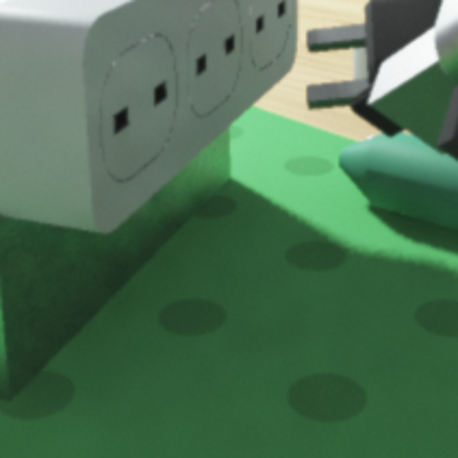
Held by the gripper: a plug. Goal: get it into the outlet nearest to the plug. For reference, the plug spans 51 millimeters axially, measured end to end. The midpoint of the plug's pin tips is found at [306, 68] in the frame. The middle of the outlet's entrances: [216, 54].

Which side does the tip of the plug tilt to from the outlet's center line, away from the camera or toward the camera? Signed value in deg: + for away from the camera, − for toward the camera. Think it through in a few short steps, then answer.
If it were straight, the plug would be seen about 73° from end-on
It's seen about 83° from end-on
Its back end leans 83 - 73 = 10° away from the camera, so its tip points toward the camera
Answer: -10

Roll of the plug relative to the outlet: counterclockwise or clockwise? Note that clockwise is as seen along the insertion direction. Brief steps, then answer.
Across its tip, its midline runs from [306, 106] to [307, 34]
Matched to the outlet, that would run from [302, 83] to [310, 55]
So it's rolled about 32° counterclockwise
Answer: counterclockwise

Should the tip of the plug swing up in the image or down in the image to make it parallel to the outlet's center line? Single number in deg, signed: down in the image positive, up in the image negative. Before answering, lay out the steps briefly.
Tip at [306, 68]
20 mm back along its center line: [375, 61]
If it were straight, that would be at [374, 75]
The difference has a component of 14.2 px up in the image
At about 3.5 px/mm, that's 14.2 / 3.5 = 4.1 mm
Its back end leans asin(4.1 / 20) = 12° that way, so its tip points down in the image
Answer: -12
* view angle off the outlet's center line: 68°
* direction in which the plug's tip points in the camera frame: [-0.98, 0.11, 0.18]
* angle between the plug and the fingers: 50°
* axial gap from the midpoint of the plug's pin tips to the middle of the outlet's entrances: 28.5 mm
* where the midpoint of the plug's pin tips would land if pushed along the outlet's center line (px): [216, 59]
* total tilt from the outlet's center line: 15°
